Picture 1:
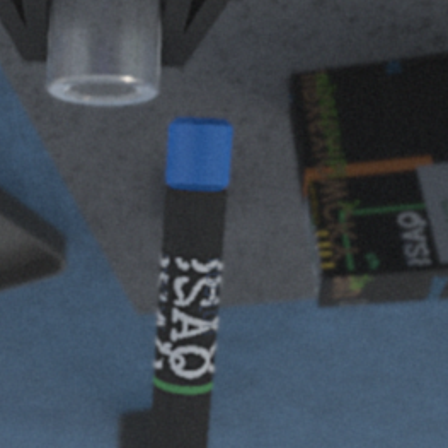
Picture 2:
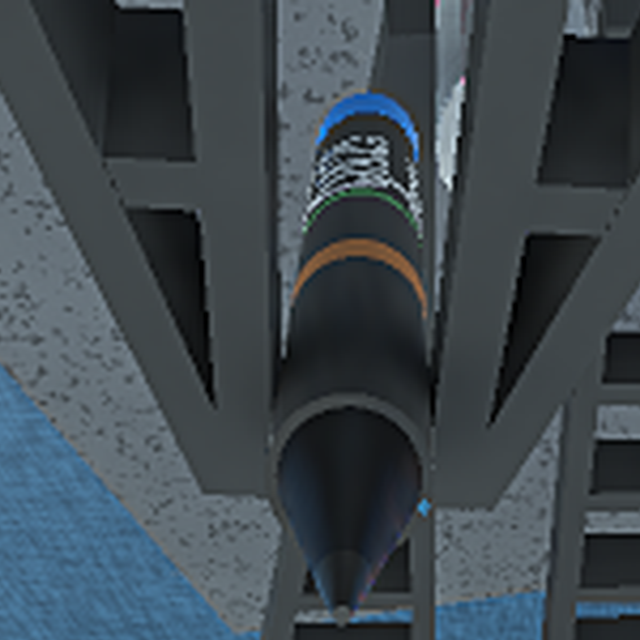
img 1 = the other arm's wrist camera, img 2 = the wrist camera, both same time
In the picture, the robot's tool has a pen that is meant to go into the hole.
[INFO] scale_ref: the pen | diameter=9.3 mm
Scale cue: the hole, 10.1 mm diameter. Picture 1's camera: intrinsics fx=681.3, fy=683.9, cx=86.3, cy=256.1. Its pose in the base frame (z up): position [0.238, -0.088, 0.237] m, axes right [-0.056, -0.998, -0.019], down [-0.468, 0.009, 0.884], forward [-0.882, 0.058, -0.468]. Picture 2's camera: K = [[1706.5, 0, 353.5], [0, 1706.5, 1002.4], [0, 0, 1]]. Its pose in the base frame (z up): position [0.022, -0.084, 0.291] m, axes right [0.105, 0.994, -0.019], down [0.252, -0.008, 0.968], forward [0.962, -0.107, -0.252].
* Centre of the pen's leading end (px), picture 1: [201, 118]
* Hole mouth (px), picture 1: [102, 93]
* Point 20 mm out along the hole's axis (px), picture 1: [98, 230]
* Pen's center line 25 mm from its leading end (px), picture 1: [189, 284]
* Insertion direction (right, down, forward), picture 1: [0.03, -1.00, 0.01]
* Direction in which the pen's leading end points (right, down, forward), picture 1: [0.04, -0.98, -0.17]
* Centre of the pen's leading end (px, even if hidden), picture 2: [367, 145]
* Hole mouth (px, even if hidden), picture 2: [520, 143]
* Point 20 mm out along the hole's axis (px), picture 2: [530, 234]
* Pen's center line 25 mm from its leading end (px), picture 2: [363, 208]
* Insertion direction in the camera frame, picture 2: [0.02, -0.74, 0.67]
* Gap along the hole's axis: 3.0 mm
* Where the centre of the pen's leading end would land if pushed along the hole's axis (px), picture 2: [367, 133]
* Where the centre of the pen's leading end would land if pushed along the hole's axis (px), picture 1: [202, 98]
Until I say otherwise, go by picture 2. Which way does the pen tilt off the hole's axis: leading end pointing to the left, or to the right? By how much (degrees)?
Left, 1°
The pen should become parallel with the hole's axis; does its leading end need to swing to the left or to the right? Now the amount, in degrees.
Right, 1°
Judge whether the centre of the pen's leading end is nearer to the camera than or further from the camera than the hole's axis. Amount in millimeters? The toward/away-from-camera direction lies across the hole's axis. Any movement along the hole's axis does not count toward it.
Nearer, 1.9 mm
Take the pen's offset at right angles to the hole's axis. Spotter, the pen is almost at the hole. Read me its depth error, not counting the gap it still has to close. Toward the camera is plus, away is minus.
+1.9 mm
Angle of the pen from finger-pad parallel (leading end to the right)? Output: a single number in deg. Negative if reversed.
0
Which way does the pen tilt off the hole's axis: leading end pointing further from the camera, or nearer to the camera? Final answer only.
Further
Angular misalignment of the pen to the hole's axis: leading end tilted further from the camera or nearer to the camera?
Further
